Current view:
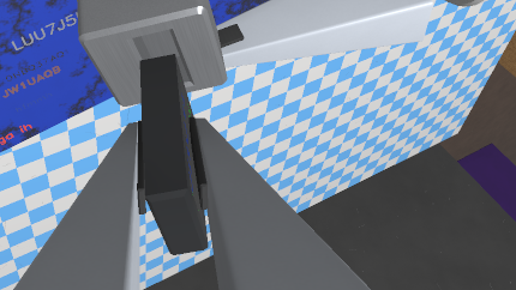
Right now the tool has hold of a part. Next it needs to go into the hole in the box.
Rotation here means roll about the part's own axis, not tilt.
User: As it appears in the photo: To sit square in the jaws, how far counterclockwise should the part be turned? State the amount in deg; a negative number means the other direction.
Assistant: -10

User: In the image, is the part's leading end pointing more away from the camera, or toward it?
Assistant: Away
